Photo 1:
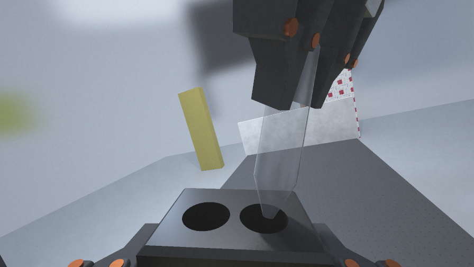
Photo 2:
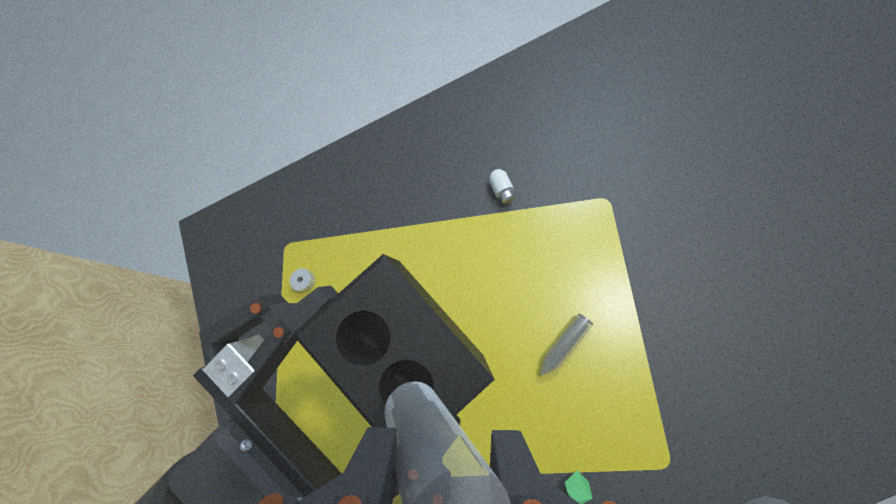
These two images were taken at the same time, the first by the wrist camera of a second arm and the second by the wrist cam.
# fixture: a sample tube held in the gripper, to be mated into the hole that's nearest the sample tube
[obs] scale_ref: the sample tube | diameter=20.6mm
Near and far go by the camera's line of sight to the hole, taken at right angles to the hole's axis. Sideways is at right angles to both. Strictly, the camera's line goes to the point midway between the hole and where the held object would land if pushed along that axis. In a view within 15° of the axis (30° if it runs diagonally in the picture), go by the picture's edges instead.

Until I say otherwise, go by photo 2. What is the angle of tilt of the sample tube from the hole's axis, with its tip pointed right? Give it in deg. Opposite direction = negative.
-13

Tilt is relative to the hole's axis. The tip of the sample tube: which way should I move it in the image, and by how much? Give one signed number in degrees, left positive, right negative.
-13°

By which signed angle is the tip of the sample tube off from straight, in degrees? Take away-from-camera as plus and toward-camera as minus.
+7°

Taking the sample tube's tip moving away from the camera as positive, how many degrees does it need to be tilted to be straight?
-7°

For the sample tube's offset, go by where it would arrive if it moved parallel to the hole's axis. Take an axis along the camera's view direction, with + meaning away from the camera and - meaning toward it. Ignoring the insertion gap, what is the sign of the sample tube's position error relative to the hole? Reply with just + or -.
+

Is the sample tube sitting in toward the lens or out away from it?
out

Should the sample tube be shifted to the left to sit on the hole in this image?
Yes
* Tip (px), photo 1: [268, 216]
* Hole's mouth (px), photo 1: [263, 216]
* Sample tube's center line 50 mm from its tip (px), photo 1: [285, 113]
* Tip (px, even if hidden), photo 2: [406, 395]
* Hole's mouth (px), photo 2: [406, 387]
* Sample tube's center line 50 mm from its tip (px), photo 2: [429, 447]
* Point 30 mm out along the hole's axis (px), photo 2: [395, 414]
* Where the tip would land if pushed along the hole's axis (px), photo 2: [406, 394]
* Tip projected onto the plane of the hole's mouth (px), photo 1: [268, 219]

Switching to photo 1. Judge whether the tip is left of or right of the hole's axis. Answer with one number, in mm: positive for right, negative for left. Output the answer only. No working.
2

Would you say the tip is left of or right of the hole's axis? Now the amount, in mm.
Right, 2 mm
